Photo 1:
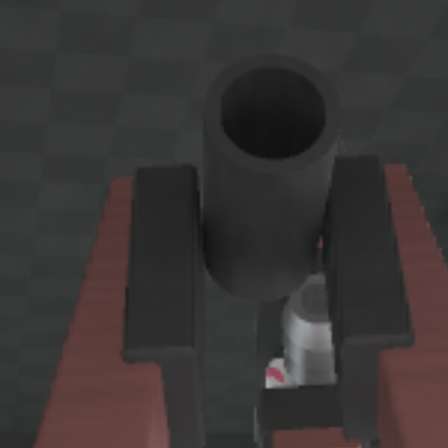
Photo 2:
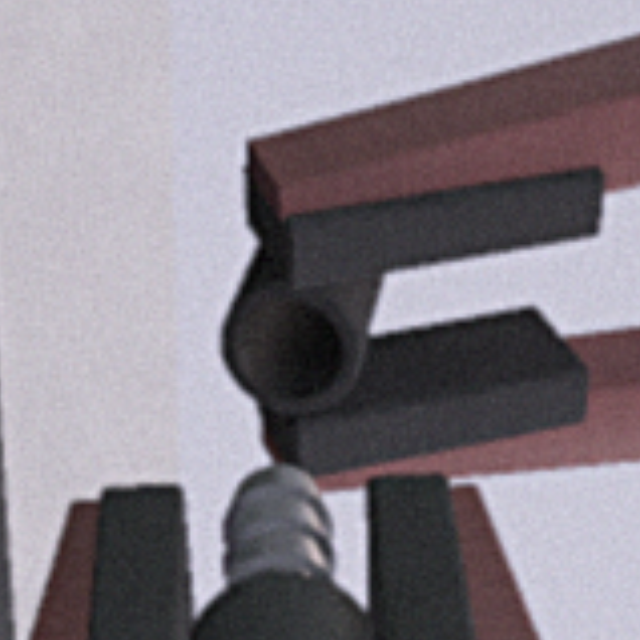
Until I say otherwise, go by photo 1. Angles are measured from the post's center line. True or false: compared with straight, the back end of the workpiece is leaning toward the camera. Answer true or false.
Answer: true

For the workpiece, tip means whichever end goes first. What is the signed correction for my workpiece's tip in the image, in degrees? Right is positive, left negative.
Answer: 4°

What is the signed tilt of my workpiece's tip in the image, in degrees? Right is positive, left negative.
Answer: -4°

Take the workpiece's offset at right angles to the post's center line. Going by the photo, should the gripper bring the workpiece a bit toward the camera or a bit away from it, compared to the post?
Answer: A bit away from the camera, 1.9 mm.

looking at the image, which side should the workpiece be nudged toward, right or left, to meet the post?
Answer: right
